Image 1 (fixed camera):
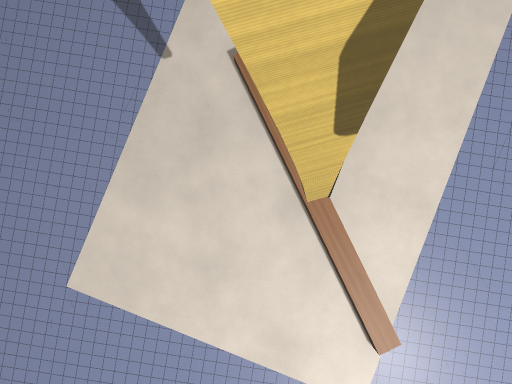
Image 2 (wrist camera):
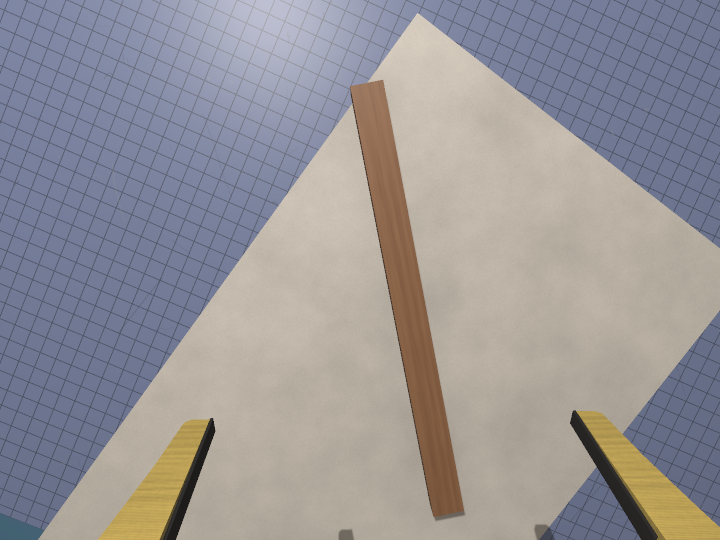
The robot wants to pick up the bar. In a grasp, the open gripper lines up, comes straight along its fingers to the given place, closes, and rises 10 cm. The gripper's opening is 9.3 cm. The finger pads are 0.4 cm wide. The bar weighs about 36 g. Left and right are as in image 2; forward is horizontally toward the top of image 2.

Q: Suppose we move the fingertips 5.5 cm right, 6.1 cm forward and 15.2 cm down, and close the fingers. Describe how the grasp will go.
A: A finger hits the bar on the way in.

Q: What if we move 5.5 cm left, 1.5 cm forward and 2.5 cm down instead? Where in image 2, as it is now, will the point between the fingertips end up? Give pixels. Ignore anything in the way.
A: [208, 343]

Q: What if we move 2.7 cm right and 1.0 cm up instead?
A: [509, 436]

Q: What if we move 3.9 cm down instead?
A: [383, 375]

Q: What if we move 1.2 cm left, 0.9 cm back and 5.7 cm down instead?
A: [348, 383]

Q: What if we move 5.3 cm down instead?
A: [381, 363]

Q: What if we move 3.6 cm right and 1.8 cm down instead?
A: [508, 396]

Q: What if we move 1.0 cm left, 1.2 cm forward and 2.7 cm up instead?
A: [358, 416]

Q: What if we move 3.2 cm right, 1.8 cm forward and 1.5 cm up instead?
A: [540, 367]
